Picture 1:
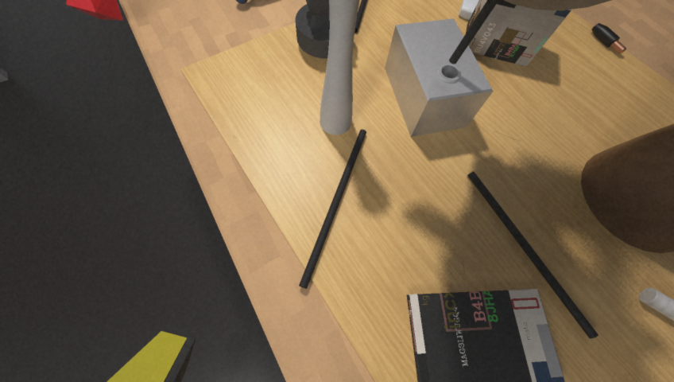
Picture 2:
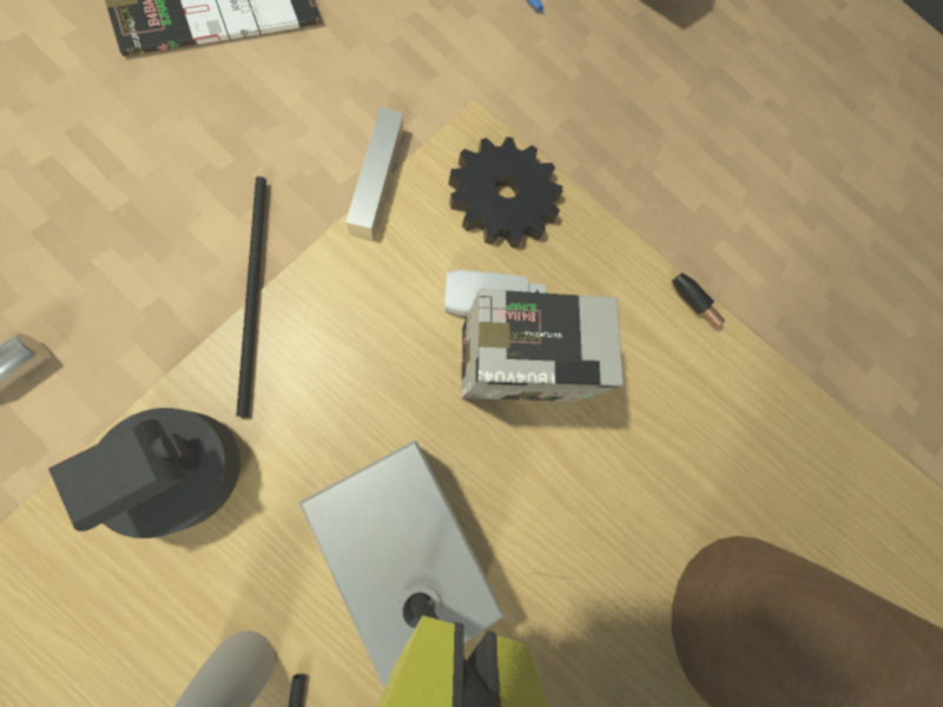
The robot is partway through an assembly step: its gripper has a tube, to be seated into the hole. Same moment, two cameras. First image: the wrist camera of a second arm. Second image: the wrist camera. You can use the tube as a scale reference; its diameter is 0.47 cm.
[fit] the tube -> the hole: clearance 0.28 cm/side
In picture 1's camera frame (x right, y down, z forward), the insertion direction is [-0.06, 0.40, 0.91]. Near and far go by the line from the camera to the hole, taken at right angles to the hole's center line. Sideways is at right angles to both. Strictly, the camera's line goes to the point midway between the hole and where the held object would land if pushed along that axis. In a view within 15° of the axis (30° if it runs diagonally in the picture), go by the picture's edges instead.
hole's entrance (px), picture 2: (419, 610)
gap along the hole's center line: 4.5 mm
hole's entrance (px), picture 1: (449, 71)
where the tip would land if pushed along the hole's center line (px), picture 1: (449, 67)
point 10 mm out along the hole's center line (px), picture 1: (456, 58)
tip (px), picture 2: (418, 602)
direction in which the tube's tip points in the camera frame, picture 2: [-0.27, 0.26, 0.93]

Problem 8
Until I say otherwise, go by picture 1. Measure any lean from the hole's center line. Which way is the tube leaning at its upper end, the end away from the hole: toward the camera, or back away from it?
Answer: Back away from it

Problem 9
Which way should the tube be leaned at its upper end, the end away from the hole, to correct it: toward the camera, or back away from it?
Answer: Toward the camera
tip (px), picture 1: (452, 61)

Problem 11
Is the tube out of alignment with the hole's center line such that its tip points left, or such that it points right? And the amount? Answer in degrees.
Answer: left, 6°

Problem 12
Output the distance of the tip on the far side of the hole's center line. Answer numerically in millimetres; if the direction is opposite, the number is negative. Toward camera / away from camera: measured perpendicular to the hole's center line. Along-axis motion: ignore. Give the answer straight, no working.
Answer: 3.5
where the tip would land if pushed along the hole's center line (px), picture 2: (417, 597)
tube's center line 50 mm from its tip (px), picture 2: (457, 670)
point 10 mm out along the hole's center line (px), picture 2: (420, 622)
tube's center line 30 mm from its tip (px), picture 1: (484, 13)
